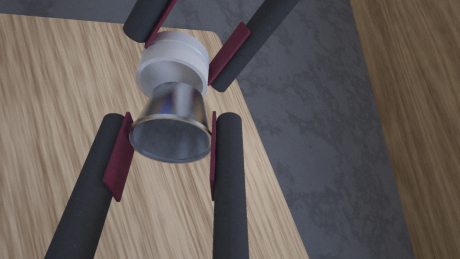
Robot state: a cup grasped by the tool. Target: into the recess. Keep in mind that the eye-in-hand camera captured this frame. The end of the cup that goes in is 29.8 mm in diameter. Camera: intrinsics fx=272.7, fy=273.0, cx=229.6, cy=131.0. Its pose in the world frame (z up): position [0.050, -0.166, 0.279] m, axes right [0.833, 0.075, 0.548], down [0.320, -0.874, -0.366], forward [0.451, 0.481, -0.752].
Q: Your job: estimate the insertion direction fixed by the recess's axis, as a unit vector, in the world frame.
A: [0.00, 0.99, -0.11]
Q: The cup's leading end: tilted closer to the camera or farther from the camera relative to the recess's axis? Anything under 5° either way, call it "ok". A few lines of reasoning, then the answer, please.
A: If it were straight, the cup would be seen about 51° from end-on
It's seen about 49° from end-on
Its rear end leans 51 - 49 = 2° closer to the camera, so its leading end points farther from the camera
Answer: ok
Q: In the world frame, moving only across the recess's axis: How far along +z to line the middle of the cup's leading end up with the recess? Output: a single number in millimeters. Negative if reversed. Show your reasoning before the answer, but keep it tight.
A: Move right ≈ -4.8 mm, along [0.95, 0.03, 0.30]
Move farther from the camera ≈ -1.1 mm, along [0.30, -0.10, -0.95]
z: -4.8 × 0.3 + -1.1 × -0.95 = -0.4 mm
Answer: -0.4
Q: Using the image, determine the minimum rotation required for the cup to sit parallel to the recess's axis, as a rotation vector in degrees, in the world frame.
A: [1, 0, 0]
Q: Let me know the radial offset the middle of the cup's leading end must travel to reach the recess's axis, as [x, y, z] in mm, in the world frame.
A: [-4.9, 0.0, -0.4]
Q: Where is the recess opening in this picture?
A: [171, 84]
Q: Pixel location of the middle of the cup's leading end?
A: [177, 100]
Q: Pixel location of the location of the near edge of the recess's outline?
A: [175, 61]
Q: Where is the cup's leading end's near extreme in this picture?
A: [181, 82]
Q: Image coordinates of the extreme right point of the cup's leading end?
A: [203, 105]
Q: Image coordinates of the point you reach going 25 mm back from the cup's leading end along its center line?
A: [172, 136]
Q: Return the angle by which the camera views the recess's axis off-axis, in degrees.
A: 48°
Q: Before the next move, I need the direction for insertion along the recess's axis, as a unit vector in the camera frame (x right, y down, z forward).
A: [0.02, -0.83, 0.56]
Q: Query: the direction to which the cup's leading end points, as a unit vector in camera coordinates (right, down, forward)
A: [0.00, -0.82, 0.57]
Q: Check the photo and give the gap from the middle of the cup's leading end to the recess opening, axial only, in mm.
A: 10.0 mm
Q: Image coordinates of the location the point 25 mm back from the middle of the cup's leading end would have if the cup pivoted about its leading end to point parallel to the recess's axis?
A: [171, 137]
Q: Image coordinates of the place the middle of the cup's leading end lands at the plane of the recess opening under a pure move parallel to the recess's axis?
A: [179, 87]
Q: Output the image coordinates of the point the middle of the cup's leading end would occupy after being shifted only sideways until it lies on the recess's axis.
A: [169, 97]
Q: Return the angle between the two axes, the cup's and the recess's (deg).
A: 1°
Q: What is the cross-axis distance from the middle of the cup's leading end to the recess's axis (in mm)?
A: 4.9 mm
